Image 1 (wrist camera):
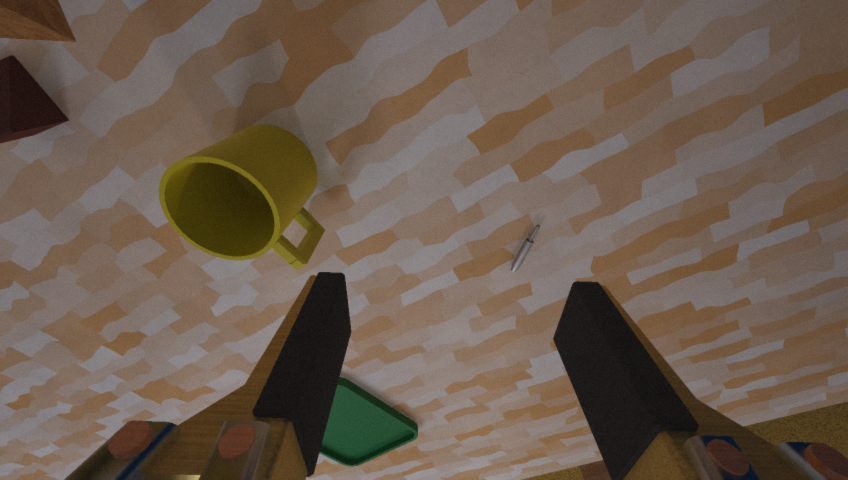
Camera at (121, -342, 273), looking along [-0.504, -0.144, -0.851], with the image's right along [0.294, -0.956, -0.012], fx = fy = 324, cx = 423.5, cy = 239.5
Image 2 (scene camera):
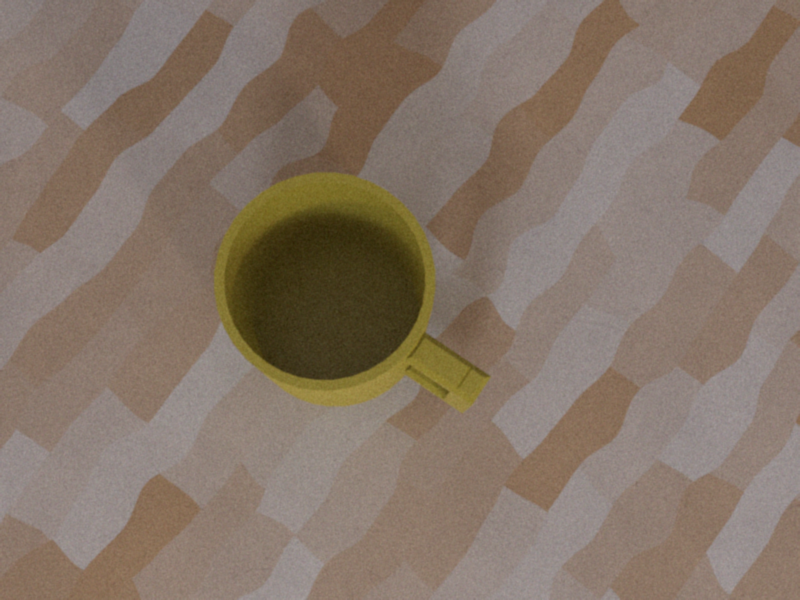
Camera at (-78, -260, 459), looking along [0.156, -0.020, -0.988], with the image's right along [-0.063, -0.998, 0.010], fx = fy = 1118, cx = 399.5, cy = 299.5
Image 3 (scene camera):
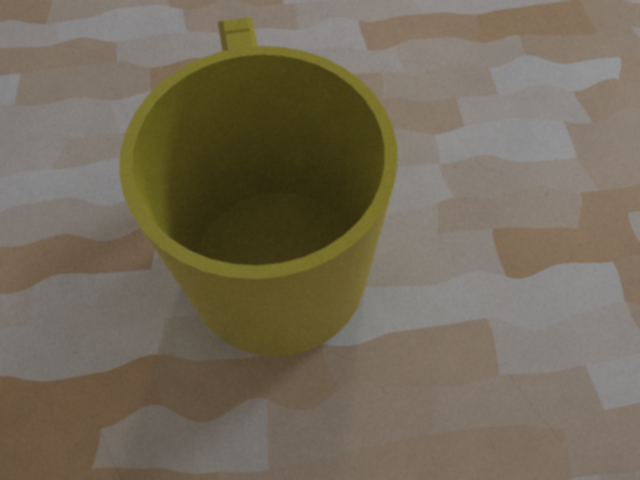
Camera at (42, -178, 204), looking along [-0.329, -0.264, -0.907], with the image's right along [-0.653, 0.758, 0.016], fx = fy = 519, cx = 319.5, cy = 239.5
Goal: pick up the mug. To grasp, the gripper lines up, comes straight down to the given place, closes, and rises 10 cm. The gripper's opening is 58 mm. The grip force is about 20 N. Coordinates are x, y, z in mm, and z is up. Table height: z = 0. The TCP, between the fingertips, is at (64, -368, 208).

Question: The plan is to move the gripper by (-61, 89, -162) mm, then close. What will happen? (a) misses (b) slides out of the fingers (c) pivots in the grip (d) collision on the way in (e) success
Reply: e

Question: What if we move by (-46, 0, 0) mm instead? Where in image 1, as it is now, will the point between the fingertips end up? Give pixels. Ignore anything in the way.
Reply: (409, 402)

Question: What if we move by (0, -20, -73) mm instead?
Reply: (483, 208)

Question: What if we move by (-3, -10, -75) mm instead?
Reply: (462, 206)

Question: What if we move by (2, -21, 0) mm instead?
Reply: (526, 320)

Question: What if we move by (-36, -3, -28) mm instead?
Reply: (426, 324)

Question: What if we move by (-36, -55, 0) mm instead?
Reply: (568, 415)

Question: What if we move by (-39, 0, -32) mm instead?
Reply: (418, 319)
